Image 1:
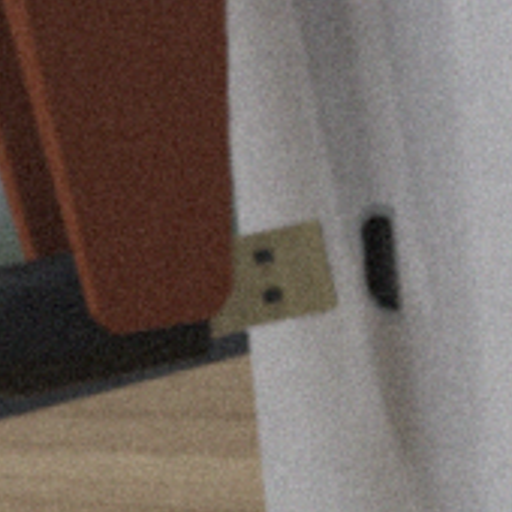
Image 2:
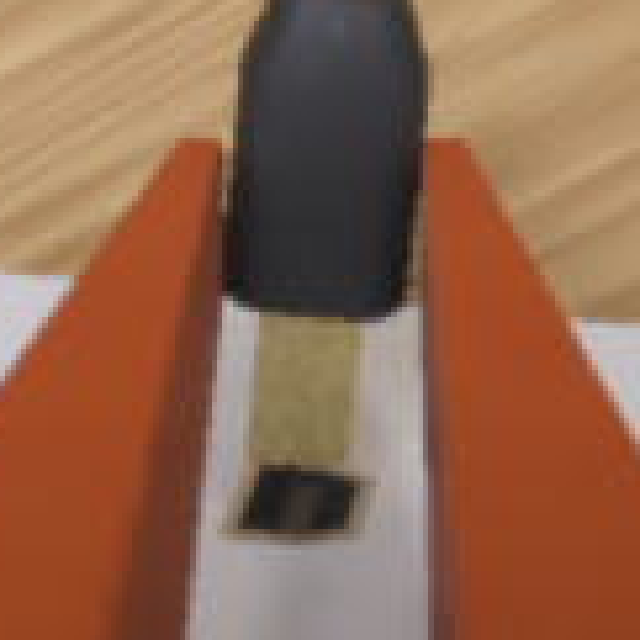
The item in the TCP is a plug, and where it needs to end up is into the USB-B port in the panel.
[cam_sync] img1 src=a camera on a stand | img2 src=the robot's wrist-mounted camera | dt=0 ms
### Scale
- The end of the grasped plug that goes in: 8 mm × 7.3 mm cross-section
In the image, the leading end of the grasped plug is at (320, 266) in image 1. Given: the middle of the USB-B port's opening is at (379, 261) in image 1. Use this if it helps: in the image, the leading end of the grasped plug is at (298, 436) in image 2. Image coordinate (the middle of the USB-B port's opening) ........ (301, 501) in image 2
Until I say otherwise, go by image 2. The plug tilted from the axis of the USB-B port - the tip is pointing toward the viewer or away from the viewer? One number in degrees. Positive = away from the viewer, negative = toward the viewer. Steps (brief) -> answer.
If it were straight, the plug would be seen about 57° from end-on
It's seen about 61° from end-on
Its rear end leans 61 - 57 = 4° away from the viewer, so its tip points toward the viewer
Answer: -4
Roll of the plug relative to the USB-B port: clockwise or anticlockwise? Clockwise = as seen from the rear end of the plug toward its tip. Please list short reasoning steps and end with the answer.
Across its tip, its midline runs from (247, 432) to (348, 440)
Matched to the USB-B port, that would run from (248, 427) to (348, 444)
So it's rolled about 10° anticlockwise
Answer: anticlockwise
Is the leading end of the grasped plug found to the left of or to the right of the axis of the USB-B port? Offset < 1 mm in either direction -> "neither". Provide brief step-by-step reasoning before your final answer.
Tip at (298, 436), USB-B port at (301, 501)
Gap along the axis ≈ 5.7 mm
Pushed straight in, it lands at (299, 502)
Its miss has a component of 1.4 px to the left
Scale that way ≈ 13.73 px/mm
Offset = 1.4 / 13.73 = 0.1 mm
Answer: neither
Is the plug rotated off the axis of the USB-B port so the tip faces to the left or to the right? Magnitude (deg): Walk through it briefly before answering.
Tip at (298, 436)
30 mm back along its center line: (337, 44)
If it were straight, that would be at (290, 53)
The difference has a component of 47.5 px to the right
At about 14.83 px/mm, that's 47.5 / 14.83 = 3.2 mm
Its rear end leans asin(3.2 / 30) = 6° that way, so its tip points to the left
Answer: left, 6 degrees
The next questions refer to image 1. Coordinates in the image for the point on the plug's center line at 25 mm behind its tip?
(49, 325)
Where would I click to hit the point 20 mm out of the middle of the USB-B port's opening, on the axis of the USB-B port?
(168, 290)
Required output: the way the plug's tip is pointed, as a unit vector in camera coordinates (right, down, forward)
[0.95, -0.17, 0.26]
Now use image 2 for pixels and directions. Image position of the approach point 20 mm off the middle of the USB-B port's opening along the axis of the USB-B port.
(296, 259)
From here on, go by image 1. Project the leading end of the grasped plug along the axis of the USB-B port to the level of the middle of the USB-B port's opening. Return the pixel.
(379, 258)
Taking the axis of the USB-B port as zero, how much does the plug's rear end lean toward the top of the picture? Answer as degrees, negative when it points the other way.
-4
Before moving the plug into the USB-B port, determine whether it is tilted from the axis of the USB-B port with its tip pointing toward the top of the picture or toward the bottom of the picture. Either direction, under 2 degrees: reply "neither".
up
